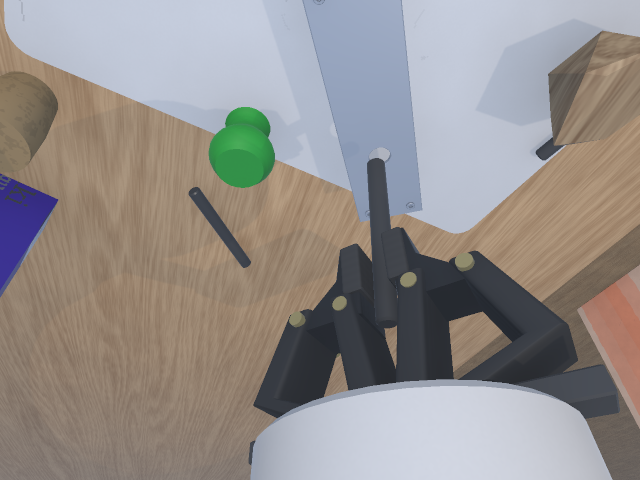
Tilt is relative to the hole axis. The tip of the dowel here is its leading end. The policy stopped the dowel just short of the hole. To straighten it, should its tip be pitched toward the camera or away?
Its tip should be pitched away from the camera.

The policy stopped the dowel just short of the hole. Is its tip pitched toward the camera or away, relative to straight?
Its tip is pitched toward the camera.

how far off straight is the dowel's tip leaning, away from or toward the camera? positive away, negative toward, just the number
-5°

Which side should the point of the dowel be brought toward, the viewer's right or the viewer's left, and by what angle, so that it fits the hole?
The viewer's left, 4°

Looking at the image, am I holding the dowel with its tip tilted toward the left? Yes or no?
No

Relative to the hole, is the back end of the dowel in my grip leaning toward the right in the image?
No

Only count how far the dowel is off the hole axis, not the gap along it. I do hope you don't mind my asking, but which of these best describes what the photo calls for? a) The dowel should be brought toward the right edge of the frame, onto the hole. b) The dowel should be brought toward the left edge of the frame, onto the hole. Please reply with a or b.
a

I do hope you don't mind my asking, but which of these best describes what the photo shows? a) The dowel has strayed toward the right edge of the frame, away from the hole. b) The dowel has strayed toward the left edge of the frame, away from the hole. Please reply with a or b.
b

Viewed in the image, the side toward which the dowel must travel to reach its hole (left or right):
Right

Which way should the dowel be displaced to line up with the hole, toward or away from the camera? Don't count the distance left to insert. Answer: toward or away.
away
